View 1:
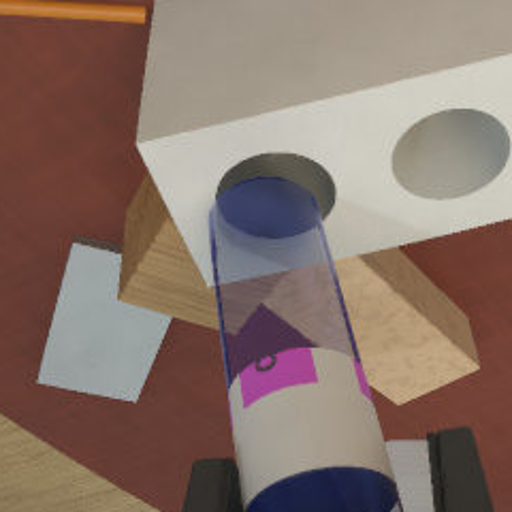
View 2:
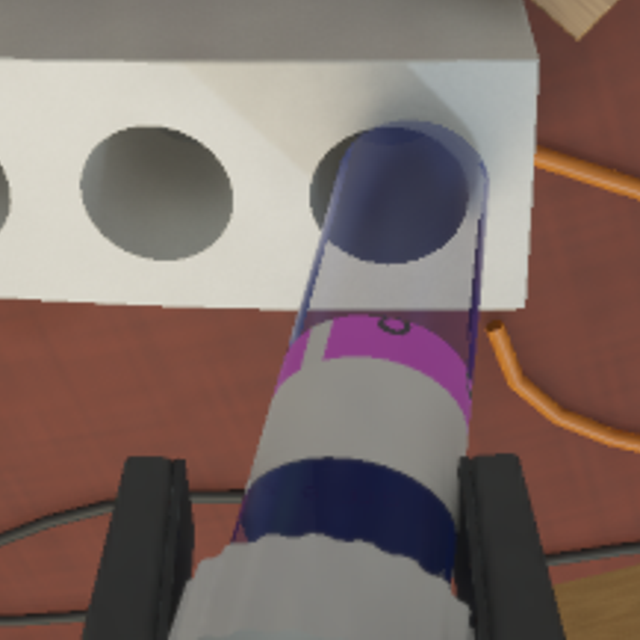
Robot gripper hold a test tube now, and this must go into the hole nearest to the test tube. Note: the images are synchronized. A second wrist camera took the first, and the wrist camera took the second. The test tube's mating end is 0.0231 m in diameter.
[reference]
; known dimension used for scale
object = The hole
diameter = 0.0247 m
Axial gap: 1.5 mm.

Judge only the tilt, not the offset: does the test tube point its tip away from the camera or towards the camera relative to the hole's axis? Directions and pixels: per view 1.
Away

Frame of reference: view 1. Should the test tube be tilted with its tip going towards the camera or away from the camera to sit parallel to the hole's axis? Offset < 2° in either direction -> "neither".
Towards

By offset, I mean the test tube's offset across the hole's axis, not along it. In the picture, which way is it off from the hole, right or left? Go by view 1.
left

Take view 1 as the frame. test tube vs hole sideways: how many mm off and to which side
2.9 mm, left

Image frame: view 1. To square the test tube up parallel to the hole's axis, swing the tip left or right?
Right

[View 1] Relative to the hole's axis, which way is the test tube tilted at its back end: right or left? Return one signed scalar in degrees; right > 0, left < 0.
5.2

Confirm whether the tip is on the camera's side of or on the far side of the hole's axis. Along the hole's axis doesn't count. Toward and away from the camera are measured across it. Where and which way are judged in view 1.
Far side

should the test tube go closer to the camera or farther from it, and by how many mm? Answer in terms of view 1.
closer to the camera, 4.4 mm
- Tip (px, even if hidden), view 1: [263, 218]
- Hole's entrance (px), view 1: [276, 197]
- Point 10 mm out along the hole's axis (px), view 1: [278, 233]
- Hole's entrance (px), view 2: [388, 197]
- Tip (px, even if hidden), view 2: [413, 182]
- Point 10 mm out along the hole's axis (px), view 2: [388, 231]
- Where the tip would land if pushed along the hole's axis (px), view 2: [413, 177]
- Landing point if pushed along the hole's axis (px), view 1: [263, 213]

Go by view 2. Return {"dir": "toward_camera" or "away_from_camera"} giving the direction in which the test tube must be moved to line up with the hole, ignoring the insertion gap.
{"dir": "away_from_camera"}

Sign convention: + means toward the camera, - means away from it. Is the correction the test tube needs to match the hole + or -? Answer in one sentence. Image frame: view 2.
The correction is -.
